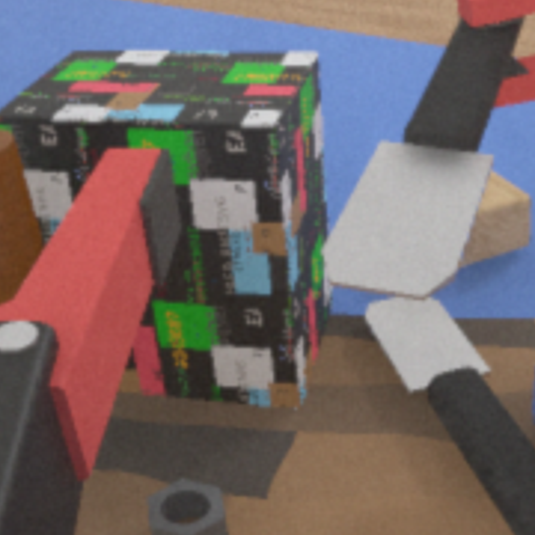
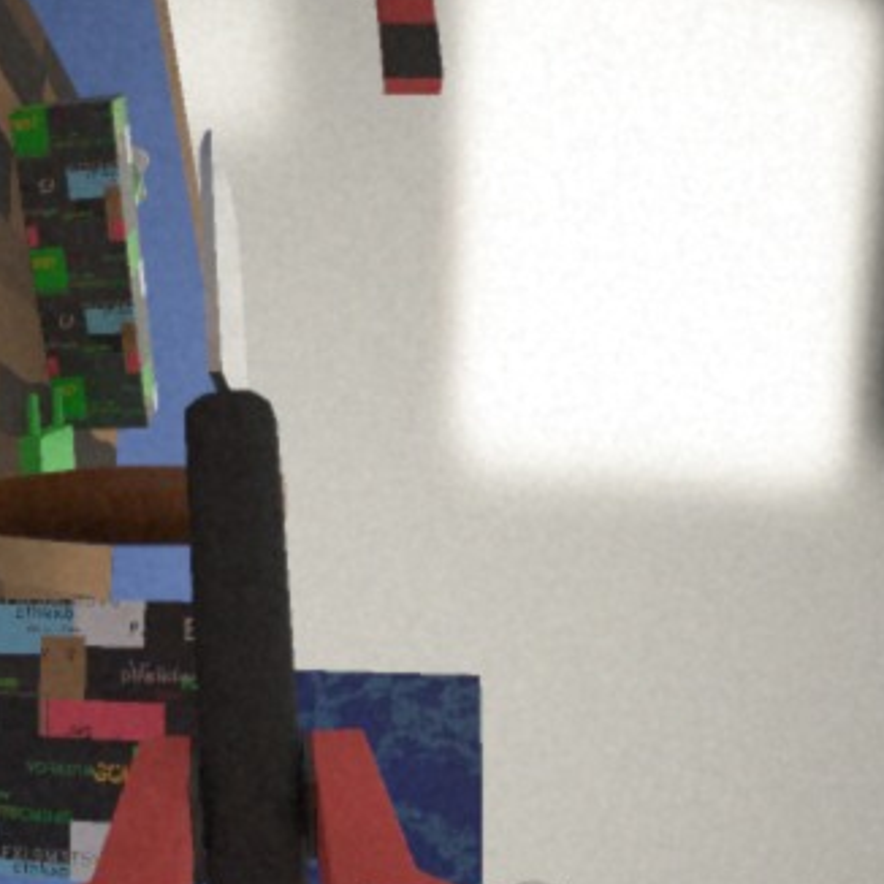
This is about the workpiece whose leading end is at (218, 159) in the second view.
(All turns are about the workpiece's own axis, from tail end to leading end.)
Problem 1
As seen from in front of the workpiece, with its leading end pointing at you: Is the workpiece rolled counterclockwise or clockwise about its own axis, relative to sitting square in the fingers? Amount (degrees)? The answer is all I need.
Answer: 8 deg clockwise
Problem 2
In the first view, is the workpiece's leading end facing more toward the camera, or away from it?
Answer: toward
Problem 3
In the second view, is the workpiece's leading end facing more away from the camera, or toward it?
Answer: away
